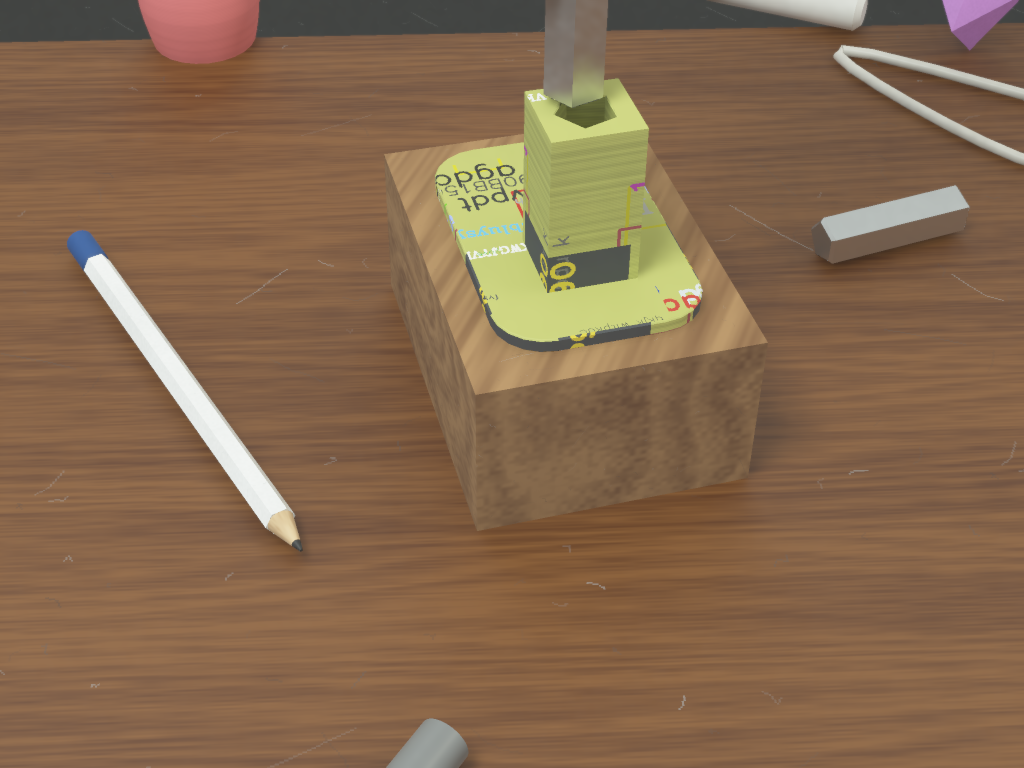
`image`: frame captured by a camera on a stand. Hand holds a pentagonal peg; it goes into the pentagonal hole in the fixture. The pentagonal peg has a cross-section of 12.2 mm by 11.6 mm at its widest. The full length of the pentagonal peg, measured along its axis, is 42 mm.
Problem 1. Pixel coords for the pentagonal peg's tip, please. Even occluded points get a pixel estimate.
(573, 94)
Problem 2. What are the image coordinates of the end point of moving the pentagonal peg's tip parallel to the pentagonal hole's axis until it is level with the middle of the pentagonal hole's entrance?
(573, 99)
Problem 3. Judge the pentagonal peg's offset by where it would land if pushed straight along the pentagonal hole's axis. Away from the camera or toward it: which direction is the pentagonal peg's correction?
Toward the camera.
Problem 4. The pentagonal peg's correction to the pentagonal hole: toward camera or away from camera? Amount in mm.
Toward camera, 4 mm.
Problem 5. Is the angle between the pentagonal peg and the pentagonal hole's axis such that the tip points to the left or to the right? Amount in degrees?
0°
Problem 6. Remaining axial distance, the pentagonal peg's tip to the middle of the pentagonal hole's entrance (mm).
1 mm
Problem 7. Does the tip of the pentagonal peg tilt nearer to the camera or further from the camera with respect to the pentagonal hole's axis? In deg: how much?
0°
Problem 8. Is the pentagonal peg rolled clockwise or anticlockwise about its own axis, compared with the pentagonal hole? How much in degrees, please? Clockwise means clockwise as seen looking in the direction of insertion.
clockwise, 2°
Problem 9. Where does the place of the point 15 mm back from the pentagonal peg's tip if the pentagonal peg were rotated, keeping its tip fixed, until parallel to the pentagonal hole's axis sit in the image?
(576, 29)
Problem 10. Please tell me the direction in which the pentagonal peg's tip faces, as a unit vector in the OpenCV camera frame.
[-0.01, 0.74, 0.67]
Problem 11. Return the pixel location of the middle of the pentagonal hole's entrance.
(585, 109)
